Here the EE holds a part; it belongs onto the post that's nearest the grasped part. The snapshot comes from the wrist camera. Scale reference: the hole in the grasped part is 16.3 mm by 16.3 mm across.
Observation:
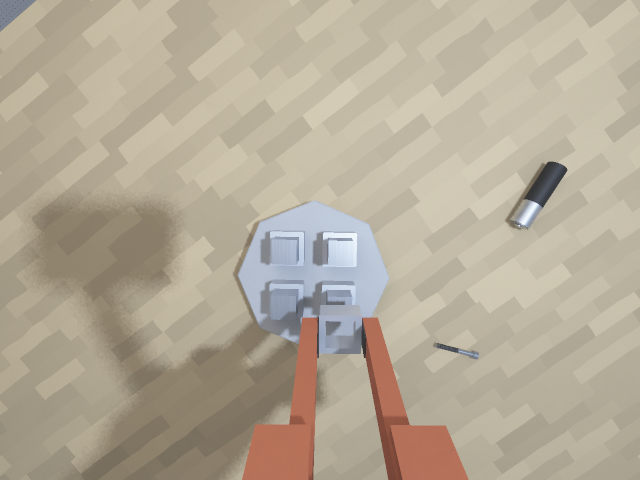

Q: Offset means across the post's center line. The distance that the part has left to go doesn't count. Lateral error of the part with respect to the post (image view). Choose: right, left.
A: Left

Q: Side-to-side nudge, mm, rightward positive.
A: 1.2 mm

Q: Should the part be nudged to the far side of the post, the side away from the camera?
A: No

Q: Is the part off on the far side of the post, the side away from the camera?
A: Yes

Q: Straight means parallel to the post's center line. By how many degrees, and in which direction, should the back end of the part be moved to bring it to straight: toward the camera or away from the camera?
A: 8.3°, toward the camera

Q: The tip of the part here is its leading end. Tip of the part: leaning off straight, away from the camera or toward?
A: Toward

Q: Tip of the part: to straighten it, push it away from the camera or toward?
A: Away
